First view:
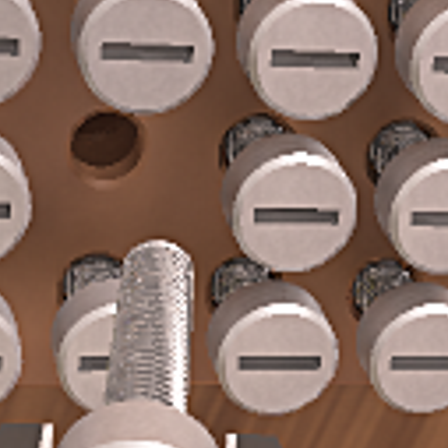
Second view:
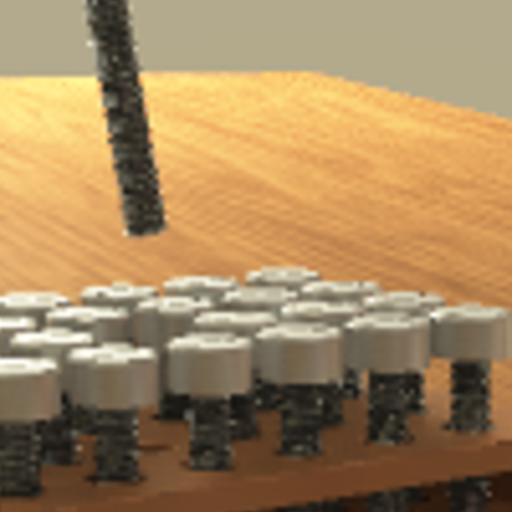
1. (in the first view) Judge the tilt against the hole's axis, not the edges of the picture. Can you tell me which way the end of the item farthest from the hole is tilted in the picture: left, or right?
Left

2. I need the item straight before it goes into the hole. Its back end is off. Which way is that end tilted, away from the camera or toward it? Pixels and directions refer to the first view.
Toward the camera.
